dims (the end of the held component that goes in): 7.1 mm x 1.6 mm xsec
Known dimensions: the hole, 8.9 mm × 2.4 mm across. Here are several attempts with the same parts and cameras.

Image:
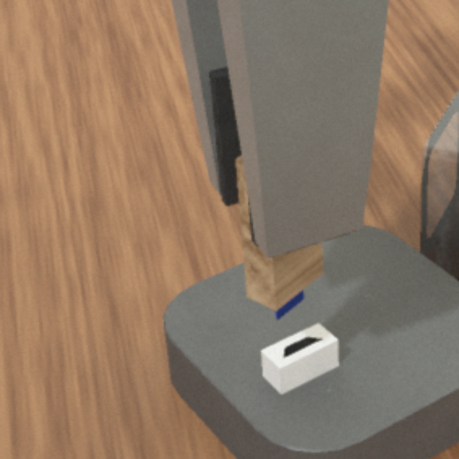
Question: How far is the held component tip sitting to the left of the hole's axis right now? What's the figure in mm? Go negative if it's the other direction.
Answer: 1.8
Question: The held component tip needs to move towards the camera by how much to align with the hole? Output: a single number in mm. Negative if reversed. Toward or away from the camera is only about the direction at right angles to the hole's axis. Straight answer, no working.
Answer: -3.7
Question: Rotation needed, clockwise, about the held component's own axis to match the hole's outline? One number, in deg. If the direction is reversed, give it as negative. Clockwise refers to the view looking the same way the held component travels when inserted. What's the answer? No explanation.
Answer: 16
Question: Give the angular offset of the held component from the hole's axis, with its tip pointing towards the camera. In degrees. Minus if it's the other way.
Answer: 0

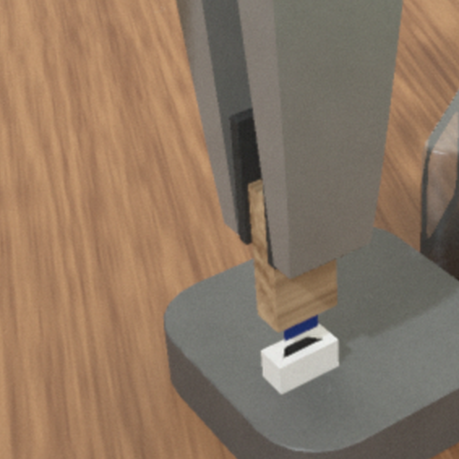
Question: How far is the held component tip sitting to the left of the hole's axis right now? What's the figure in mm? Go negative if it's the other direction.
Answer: 0.0
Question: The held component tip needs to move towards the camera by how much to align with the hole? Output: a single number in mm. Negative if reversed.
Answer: 0.0
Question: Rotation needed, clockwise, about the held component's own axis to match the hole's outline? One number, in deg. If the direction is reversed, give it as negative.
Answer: 0
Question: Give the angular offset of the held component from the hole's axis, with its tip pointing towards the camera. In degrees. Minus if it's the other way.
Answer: 0

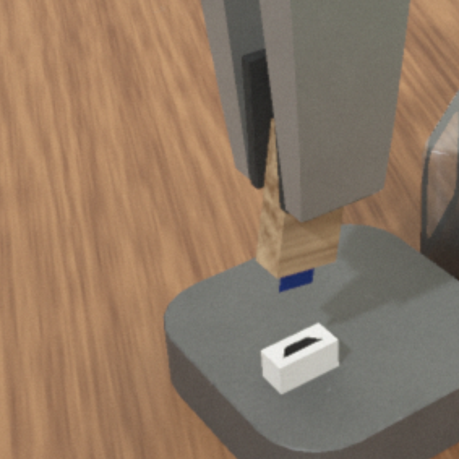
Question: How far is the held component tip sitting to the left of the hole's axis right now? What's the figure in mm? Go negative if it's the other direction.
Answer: 0.6
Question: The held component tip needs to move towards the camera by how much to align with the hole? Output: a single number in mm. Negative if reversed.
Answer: 2.1
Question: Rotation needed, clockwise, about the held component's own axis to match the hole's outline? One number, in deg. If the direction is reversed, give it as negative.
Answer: 1
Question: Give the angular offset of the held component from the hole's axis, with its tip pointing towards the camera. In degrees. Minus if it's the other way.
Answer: 5

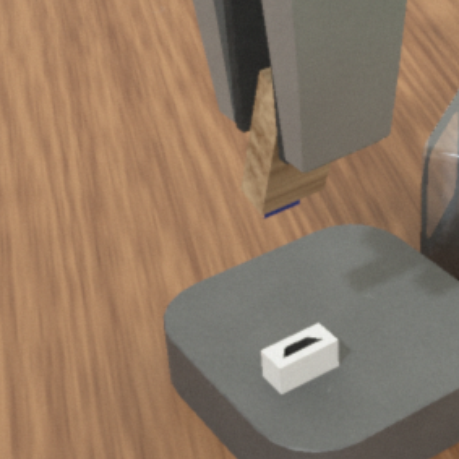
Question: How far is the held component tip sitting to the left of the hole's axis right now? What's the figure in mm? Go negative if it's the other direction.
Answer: 2.2
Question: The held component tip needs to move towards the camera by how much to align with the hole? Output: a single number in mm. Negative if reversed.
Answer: 4.1
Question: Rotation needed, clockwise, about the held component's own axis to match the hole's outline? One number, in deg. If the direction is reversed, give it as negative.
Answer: 0
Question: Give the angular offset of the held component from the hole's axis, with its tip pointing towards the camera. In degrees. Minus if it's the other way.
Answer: -16

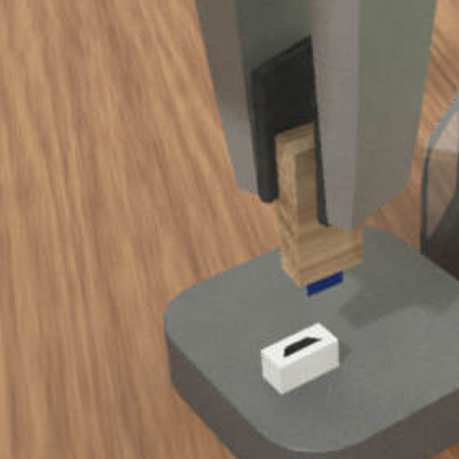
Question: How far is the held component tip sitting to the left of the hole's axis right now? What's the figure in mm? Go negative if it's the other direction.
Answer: -4.4
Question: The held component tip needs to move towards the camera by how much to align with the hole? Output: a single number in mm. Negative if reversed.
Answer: 2.1
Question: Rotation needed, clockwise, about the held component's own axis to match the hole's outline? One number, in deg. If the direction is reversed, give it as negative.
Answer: -4
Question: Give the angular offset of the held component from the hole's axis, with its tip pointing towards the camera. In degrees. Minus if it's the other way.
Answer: -2

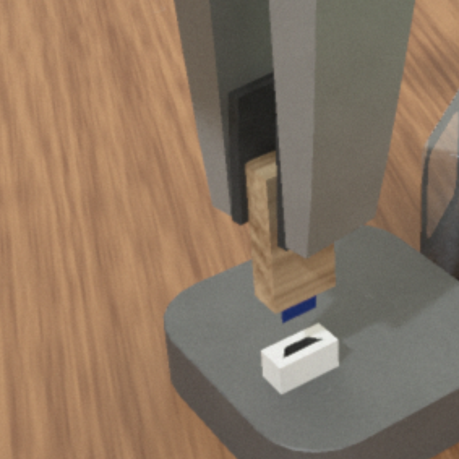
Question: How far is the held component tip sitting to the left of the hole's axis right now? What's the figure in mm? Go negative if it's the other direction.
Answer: 0.2
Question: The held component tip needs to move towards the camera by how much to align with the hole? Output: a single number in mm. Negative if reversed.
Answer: -0.2
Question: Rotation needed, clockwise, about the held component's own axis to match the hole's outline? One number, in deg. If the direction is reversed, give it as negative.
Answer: 0
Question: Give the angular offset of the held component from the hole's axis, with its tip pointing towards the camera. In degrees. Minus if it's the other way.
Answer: 0

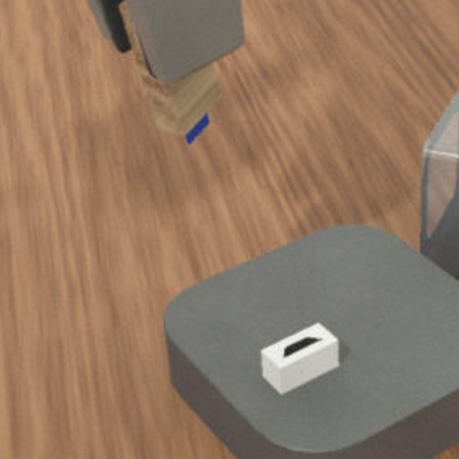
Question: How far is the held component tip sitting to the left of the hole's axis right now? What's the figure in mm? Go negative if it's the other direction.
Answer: 15.5
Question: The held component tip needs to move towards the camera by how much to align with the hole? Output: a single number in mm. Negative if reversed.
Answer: 31.4
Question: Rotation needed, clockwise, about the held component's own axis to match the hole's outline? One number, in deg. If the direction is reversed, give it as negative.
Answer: 24
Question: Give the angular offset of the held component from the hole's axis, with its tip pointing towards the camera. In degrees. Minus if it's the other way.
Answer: -7

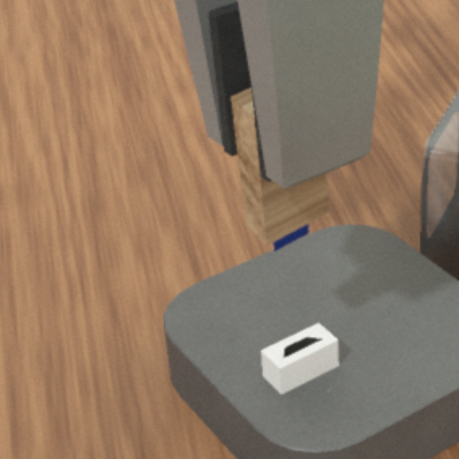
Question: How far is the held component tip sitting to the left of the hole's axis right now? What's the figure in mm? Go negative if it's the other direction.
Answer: 0.8
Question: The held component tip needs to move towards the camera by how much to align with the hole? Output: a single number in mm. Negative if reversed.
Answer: 2.0
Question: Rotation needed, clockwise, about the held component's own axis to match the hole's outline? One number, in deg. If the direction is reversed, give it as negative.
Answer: 0
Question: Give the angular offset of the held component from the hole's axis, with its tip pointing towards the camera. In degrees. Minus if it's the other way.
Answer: -9
